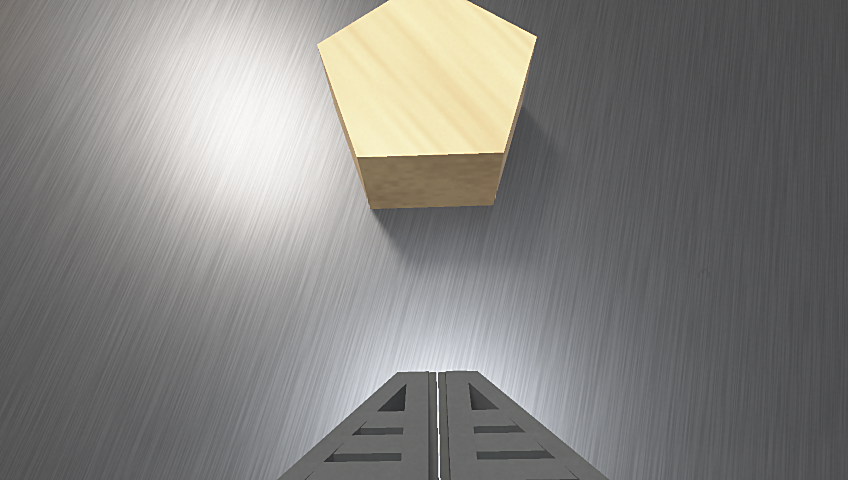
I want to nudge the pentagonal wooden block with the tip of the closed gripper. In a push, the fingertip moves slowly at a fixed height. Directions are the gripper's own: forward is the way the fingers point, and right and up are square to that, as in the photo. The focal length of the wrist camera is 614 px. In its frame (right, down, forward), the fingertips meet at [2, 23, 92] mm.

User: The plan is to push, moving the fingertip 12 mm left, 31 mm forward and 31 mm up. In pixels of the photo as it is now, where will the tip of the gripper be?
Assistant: [365, 139]

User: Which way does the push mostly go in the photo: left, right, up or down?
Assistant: up

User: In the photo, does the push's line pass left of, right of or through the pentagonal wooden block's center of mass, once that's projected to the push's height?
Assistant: Left of it

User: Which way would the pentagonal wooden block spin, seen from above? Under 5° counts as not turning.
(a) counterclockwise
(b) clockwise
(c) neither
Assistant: b
